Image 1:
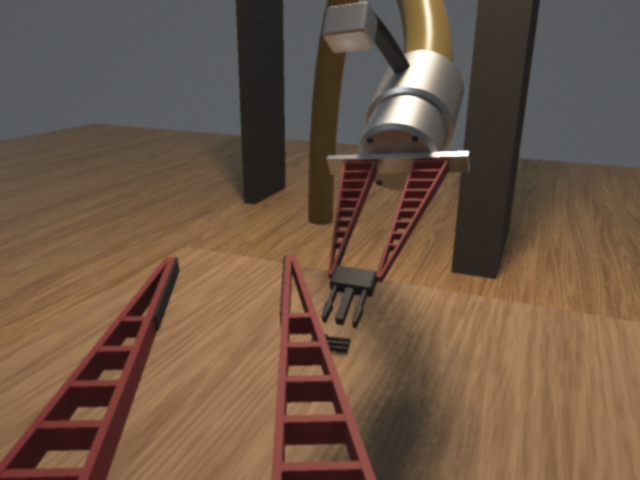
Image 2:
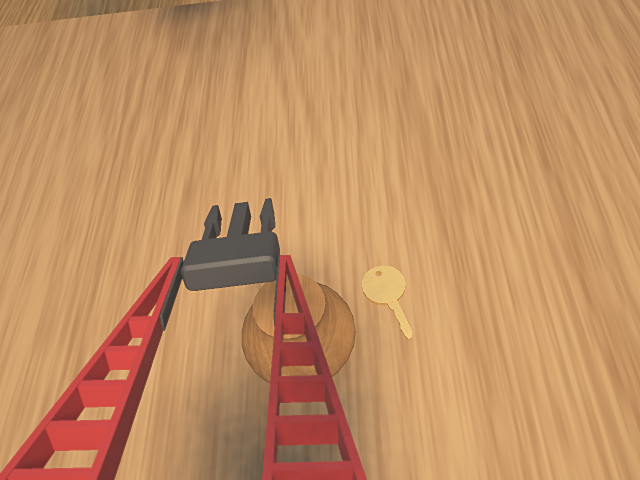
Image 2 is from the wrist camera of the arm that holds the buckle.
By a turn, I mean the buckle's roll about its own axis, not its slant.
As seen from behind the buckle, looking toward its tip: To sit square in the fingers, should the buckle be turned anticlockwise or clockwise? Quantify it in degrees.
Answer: 7° clockwise

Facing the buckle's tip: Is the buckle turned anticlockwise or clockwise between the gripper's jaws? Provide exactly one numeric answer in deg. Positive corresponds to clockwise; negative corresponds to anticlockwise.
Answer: +7

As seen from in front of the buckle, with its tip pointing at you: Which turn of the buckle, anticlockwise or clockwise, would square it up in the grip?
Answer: Anticlockwise
